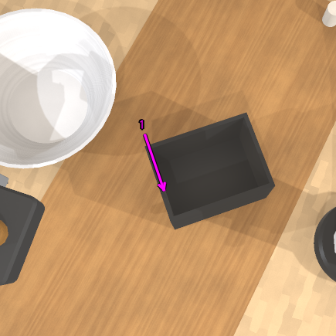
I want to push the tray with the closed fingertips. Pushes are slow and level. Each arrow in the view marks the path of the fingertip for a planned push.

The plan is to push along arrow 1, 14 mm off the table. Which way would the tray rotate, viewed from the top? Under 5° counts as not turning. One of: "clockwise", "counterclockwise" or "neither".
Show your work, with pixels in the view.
The push goes from (144, 134) to (163, 189).
In the view, it goes mostly down.
The center of mass is at (208, 175).
The push's line passes left of the center of mass.
Pushing down, left of the center of mass, turns it counterclockwise.
Answer: counterclockwise
